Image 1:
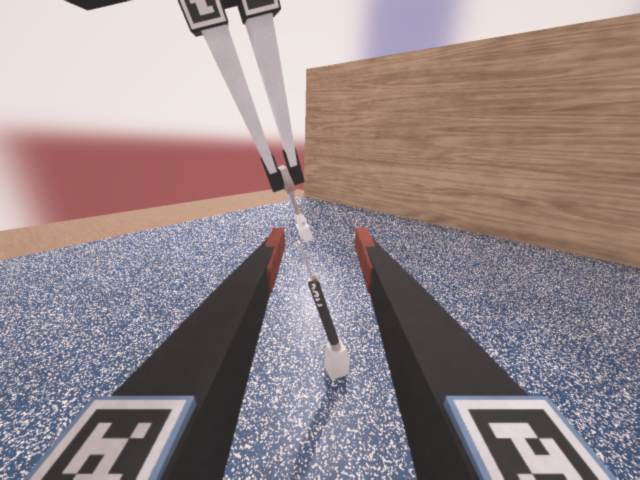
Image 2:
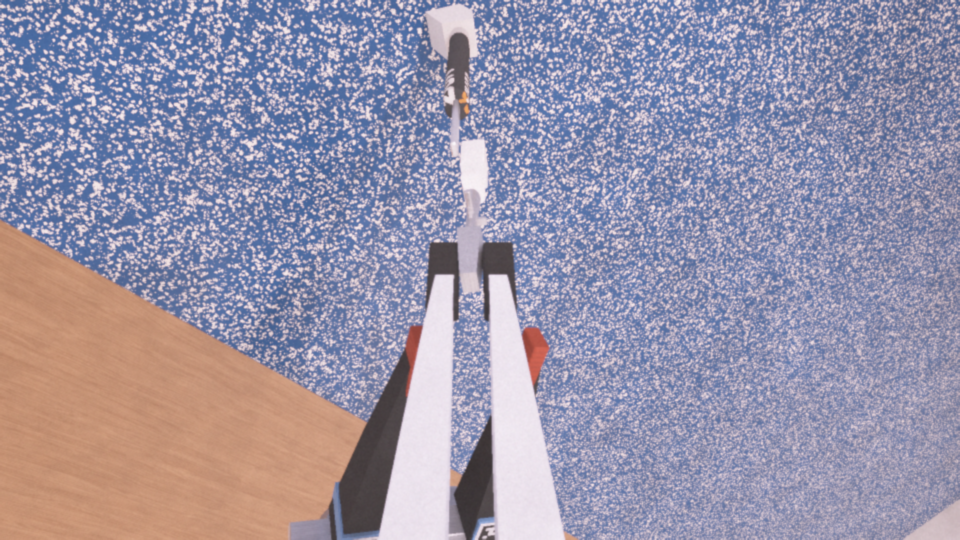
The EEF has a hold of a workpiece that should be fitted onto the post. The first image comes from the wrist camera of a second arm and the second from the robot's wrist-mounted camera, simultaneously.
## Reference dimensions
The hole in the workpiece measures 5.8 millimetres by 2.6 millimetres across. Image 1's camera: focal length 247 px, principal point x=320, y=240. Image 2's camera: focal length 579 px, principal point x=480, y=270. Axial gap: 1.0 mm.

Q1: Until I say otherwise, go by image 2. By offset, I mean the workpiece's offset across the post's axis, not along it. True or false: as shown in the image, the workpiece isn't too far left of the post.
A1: True

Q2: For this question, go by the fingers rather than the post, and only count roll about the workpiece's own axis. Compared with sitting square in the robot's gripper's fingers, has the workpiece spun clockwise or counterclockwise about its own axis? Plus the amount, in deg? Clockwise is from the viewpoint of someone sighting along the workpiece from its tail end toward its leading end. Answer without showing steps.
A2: 7° counterclockwise

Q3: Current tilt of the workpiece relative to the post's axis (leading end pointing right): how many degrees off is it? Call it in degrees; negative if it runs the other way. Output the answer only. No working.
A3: +1

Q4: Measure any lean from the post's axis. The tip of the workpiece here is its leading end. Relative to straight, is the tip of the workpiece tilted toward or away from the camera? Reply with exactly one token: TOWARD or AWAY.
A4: TOWARD

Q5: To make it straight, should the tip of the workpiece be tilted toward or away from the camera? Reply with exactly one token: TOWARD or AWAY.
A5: AWAY

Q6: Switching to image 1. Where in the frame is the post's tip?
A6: x=298, y=241

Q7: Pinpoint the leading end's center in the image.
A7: x=306, y=237

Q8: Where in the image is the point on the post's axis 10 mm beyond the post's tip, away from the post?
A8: x=295, y=230

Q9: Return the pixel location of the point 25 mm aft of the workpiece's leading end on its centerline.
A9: x=297, y=211

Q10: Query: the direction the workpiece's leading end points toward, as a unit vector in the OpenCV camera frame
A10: [0.24, 0.77, 0.59]

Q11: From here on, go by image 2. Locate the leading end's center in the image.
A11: x=474, y=153

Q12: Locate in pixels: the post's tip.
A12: x=454, y=150

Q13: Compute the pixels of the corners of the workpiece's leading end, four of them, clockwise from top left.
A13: x=461, y=140, x=484, y=138, x=487, y=165, x=465, y=167

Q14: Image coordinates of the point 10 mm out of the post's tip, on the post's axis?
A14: x=453, y=164

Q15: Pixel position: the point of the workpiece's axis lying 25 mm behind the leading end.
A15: x=472, y=200

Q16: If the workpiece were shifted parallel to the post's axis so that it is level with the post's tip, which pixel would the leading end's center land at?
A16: x=474, y=152

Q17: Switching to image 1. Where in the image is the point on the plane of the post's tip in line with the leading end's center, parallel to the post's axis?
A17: x=307, y=238
